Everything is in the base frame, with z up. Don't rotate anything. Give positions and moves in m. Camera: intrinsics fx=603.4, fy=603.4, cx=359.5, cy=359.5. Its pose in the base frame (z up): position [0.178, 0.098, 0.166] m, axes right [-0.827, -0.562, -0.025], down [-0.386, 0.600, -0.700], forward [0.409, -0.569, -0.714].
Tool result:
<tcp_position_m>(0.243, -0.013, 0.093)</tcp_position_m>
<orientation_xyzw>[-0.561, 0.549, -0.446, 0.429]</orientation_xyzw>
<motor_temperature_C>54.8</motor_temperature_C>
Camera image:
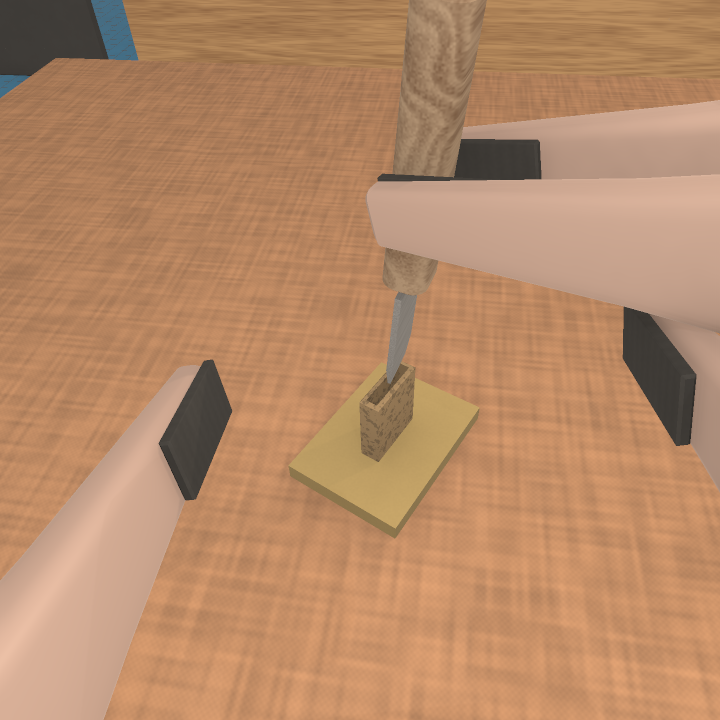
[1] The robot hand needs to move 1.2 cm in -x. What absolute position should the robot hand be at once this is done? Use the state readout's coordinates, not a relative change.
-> (0.231, -0.013, 0.093)
